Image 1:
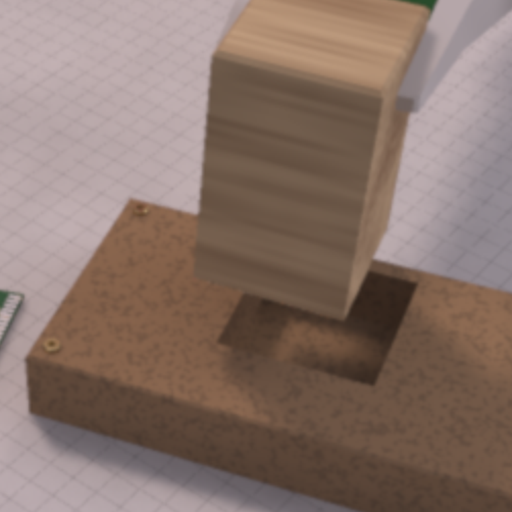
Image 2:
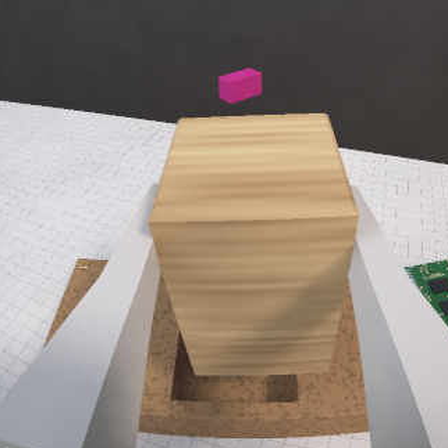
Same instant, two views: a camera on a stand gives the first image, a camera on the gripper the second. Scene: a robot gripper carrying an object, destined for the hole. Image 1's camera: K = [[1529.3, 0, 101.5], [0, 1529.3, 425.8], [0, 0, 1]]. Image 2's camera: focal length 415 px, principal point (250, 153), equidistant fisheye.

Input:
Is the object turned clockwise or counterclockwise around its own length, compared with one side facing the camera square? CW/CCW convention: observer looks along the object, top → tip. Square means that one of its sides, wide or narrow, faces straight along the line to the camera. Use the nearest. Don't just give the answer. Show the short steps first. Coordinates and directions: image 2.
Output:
Across its tip, its midline runs from (204, 324) to (317, 321)
Square to the camera, that would run from (204, 325) to (317, 320)
So it's rolled about 2° clockwise
Answer: clockwise
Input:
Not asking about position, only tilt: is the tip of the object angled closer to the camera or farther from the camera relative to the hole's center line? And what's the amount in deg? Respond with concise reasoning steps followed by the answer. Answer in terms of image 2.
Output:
If it were straight, the object would be seen about 34° from end-on
It's seen about 33° from end-on
Its top leans 34 - 33 = 1° closer to the camera, so its tip points farther from the camera
Answer: farther, 1°
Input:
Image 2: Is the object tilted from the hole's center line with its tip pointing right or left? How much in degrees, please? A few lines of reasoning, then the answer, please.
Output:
Tip at (260, 324)
50 mm back along its center line: (255, 216)
If it were straight, that would be at (262, 213)
The difference has a component of 6.8 px left
At about 3.95 px/mm, that's 6.8 / 3.95 = 1.7 mm
Its top leans asin(1.7 / 50) = 2° that way, so its tip points right
Answer: right, 2°
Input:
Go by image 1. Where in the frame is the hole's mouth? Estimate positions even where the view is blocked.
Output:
(319, 312)
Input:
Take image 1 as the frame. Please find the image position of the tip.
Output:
(291, 255)
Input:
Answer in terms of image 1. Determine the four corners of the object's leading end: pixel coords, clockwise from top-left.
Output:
(247, 196), (381, 233), (339, 320), (198, 279)
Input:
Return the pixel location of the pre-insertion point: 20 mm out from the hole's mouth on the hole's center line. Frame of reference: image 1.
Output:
(325, 256)
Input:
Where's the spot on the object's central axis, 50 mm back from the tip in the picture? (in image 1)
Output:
(314, 95)
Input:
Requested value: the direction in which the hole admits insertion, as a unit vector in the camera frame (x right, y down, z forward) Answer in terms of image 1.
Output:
[0.02, 0.69, 0.73]
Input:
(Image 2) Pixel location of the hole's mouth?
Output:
(235, 350)
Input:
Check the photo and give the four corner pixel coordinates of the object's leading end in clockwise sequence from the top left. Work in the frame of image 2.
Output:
(208, 281), (312, 279), (323, 370), (199, 373)
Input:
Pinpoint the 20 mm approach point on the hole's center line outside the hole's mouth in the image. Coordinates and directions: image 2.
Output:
(233, 320)
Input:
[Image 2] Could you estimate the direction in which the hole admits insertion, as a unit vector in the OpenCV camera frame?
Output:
[0.01, 0.85, 0.53]
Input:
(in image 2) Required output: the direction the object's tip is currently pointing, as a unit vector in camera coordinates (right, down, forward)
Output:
[0.04, 0.83, 0.55]
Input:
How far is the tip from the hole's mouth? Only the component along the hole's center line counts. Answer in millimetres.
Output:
17.5 mm
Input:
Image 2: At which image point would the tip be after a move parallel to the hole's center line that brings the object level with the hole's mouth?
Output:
(260, 349)
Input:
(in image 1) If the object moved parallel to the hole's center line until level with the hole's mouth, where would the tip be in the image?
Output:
(287, 305)
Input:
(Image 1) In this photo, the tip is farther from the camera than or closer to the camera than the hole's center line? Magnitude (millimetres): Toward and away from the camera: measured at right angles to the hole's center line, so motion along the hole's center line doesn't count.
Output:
farther, 1.9 mm
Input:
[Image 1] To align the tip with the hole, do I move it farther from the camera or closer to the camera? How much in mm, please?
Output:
closer, 1.9 mm
